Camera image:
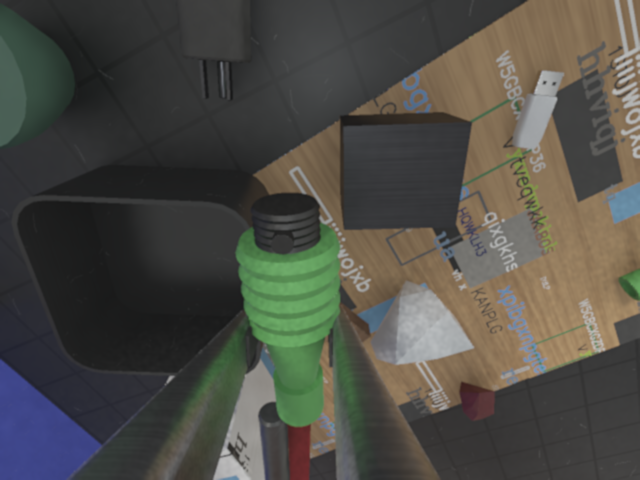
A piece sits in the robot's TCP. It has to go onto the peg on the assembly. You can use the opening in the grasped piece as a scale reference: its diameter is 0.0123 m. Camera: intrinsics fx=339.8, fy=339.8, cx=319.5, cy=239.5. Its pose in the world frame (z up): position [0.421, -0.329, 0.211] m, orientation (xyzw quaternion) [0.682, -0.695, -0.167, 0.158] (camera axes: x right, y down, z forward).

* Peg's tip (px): [272, 412]
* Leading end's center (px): [300, 404]
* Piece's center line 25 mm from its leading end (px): [296, 358]
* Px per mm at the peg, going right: 2.6
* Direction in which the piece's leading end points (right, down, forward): [0.02, 0.89, 0.46]
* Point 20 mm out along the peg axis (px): [269, 376]
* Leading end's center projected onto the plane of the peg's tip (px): [300, 413]
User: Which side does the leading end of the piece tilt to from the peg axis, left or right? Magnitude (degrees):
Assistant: 2° right
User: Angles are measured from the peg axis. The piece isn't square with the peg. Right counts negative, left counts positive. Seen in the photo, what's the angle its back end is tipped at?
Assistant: 2°
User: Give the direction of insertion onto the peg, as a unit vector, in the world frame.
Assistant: [-1.00, 0.03, 0.00]
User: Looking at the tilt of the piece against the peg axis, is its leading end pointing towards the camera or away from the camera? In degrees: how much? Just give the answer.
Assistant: 1° away
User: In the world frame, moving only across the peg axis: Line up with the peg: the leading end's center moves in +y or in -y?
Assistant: +y
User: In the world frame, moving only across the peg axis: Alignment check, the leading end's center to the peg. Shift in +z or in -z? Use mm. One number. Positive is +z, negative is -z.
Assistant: -0.4
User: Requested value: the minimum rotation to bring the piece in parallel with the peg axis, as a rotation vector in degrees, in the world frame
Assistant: [0, 1, -2]
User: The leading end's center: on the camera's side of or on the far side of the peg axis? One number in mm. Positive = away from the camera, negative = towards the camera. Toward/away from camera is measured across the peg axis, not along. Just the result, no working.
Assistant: -1.9
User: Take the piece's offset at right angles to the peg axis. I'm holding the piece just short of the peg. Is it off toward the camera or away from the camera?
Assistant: It's off toward the camera.
